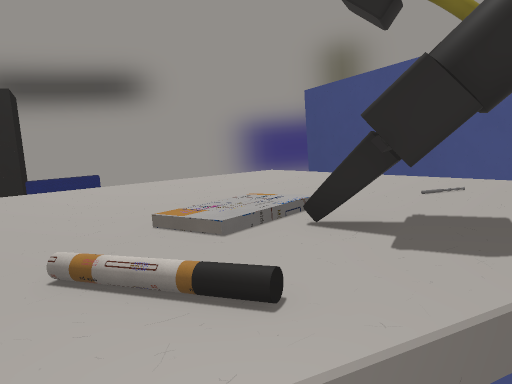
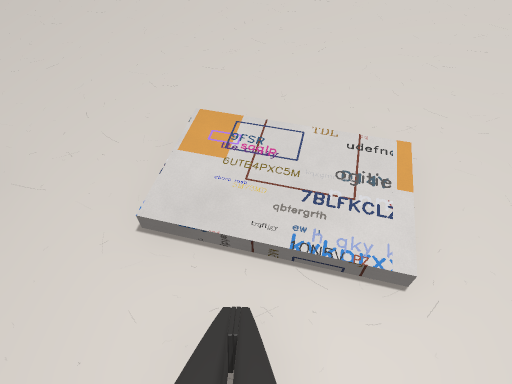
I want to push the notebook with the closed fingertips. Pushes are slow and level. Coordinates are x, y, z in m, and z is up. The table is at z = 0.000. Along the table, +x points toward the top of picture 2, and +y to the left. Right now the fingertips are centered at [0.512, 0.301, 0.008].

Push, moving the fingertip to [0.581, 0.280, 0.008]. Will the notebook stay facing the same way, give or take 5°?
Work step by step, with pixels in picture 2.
The push goes from [236, 323] to [277, 199].
In picture 2, it goes mostly up.
The center of mass is at [284, 182].
The push's line passes through the center of mass.
Pushing up, through the center of mass, slides it with almost no turn.
Answer: Yes
